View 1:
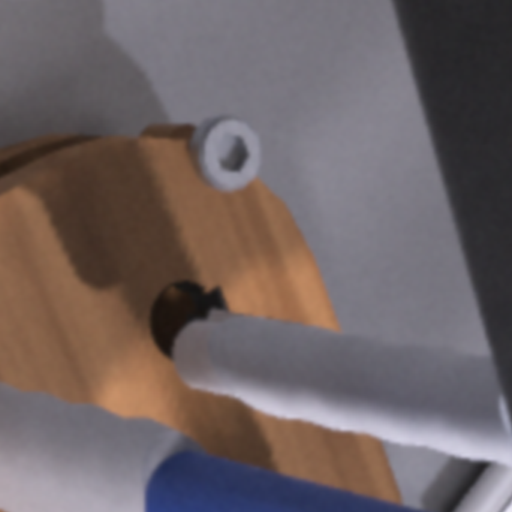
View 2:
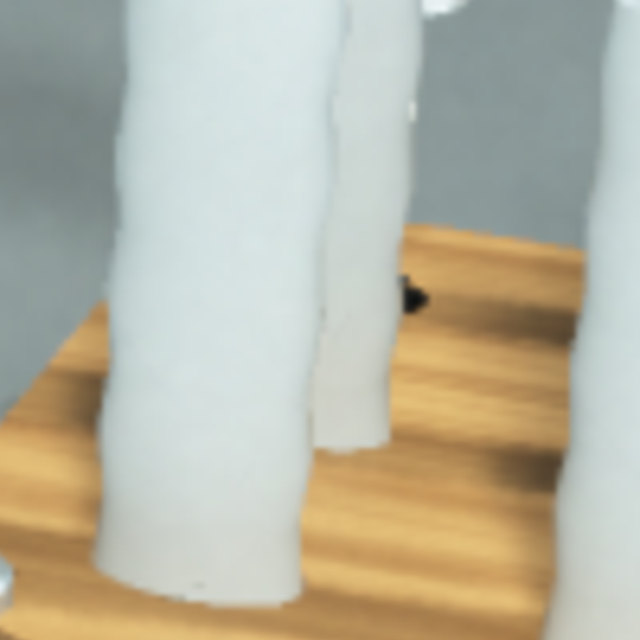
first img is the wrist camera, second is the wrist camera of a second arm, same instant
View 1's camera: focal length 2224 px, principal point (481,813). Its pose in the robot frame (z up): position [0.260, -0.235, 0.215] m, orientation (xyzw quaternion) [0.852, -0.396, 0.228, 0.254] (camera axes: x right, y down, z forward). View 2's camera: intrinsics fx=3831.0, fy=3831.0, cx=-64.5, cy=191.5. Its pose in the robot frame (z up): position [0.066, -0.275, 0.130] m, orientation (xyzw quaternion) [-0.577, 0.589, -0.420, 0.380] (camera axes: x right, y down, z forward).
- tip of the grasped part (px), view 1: (201,354)
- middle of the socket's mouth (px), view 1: (185,322)
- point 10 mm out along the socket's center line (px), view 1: (238,331)
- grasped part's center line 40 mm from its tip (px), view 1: (460,403)
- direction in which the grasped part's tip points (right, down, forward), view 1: [-0.59, -0.25, 0.77]
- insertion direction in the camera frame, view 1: [-0.59, -0.25, 0.77]
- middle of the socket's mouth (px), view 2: (374,295)
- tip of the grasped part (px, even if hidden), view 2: (366,167)
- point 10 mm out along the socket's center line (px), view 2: (385,166)
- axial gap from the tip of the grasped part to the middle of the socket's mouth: 12 mm
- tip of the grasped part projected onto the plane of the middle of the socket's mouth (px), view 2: (353,320)
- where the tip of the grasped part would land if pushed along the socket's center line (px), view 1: (140,342)

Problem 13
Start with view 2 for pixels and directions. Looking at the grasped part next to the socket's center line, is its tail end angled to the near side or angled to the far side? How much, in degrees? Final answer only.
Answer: 0.0 degrees

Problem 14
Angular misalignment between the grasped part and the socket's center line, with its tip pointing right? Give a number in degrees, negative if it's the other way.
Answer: 0.0

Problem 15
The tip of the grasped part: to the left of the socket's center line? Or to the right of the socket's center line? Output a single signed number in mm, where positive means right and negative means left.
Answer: -1

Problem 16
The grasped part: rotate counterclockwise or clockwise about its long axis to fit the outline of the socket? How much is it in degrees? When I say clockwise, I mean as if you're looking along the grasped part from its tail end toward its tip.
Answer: clockwise, 40.4 degrees

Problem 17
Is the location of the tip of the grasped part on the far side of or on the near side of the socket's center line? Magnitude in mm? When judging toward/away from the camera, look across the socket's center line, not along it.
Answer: near side, 5 mm

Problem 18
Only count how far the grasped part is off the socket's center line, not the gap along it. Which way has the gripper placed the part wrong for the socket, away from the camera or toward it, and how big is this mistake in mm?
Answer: Toward the camera, 5 mm.
